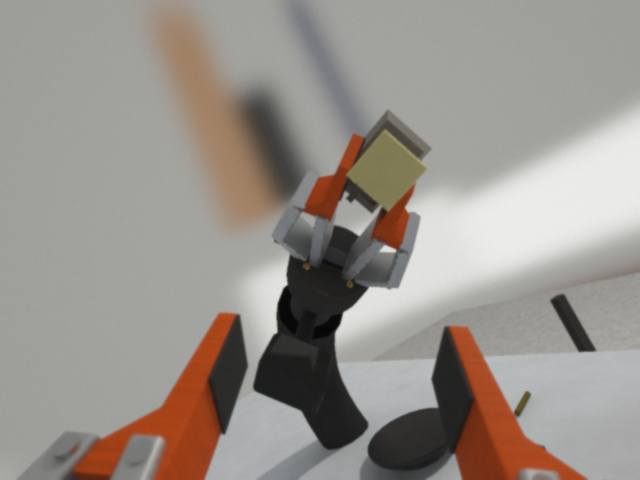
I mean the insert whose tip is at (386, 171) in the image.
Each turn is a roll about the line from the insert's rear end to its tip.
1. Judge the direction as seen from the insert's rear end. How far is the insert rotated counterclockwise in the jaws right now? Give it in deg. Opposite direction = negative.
+19
